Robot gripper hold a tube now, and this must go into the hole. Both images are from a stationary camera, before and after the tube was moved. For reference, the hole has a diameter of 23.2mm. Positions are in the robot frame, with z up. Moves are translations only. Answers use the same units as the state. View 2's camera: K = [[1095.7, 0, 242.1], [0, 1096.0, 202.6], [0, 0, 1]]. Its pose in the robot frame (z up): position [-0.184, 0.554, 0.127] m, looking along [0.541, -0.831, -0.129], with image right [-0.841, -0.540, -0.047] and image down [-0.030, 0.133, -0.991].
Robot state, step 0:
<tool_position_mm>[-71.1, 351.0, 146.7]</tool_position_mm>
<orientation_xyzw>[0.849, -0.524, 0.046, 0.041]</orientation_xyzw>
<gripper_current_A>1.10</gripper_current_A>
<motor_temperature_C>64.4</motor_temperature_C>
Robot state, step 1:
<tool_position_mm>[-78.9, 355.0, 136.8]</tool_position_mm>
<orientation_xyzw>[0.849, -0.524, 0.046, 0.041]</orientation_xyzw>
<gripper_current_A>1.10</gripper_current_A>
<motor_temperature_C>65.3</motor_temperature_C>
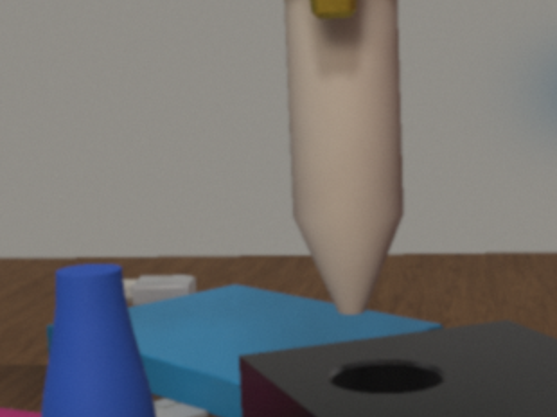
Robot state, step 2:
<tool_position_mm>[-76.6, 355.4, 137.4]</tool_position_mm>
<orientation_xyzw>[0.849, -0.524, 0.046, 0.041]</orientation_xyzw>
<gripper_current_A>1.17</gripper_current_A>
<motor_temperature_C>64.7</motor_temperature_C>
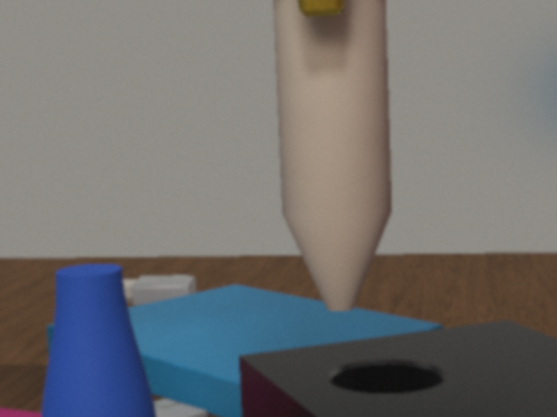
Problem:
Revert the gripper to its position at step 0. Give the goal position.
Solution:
[-71.1, 351.0, 146.7]
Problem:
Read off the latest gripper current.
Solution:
1.17 A
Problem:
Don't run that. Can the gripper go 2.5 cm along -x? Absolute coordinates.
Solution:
[-101.6, 355.4, 137.4]
